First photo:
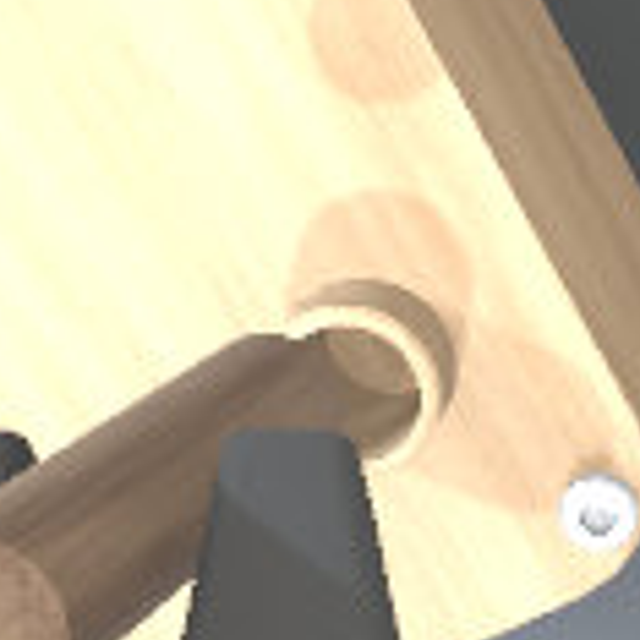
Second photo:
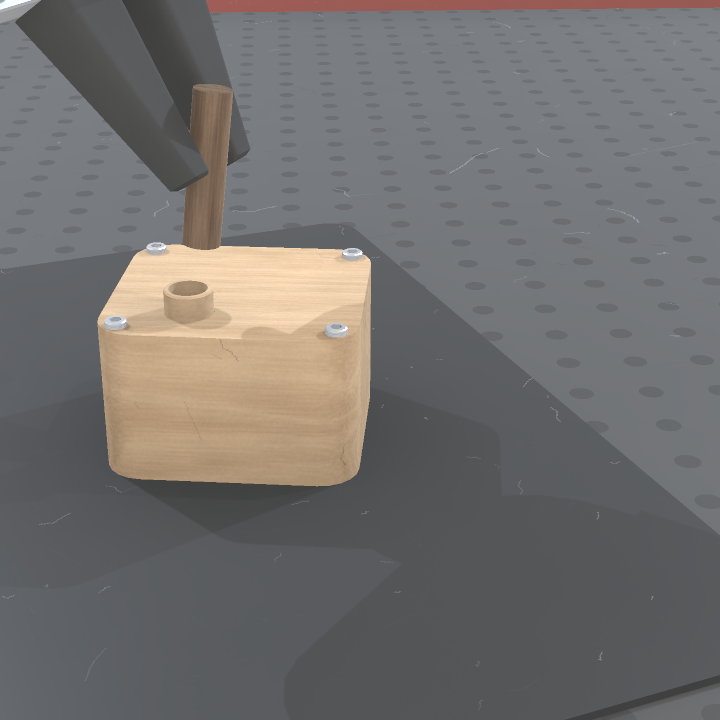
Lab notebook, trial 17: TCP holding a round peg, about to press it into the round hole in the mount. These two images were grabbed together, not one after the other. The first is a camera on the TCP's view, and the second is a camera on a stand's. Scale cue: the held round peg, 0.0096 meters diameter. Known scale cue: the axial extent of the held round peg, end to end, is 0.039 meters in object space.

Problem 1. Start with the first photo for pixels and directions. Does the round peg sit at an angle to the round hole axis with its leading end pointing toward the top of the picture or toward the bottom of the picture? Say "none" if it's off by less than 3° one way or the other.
Down
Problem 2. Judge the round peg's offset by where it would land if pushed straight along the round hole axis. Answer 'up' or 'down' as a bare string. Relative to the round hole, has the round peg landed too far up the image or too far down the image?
up
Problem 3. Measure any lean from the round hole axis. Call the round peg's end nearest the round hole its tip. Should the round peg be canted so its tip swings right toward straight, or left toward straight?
Left
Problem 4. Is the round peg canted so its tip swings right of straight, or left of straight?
Right
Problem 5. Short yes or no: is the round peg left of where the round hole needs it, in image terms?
Yes
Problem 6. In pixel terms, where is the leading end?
(271, 408)
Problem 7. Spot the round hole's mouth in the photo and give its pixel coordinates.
(347, 395)
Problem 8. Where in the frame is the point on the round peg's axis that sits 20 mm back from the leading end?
(139, 505)
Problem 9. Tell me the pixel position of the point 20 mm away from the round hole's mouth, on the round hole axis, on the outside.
(273, 506)
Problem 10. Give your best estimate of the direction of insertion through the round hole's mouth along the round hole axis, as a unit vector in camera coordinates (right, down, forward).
[0.03, -0.31, 0.95]
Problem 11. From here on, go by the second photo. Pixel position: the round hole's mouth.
(188, 288)
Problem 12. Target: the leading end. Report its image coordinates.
(201, 243)
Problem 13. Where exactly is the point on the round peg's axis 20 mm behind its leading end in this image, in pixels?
(207, 165)
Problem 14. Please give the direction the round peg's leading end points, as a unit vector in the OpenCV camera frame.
[-0.12, 0.92, 0.38]
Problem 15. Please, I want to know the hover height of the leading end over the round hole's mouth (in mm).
12.1
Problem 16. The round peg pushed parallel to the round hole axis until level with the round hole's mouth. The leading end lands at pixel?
(203, 288)
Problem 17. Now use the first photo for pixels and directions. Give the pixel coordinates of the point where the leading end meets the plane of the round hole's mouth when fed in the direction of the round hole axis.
(316, 348)
